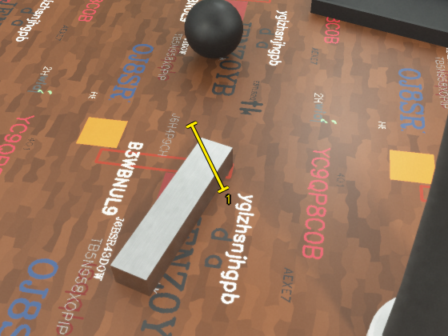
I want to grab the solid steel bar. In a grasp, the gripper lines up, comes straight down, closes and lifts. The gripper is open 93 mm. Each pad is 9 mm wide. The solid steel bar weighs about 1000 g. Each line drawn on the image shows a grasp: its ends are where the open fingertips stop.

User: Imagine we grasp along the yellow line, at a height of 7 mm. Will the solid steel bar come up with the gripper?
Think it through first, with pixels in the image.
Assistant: Open fingertips: [191, 124] and [223, 189]
Way in: clear.
The fingers overlap it by 18 mm from their tips.
They meet a corner or a slope.
That's too steep for friction to hold.
Answer: No
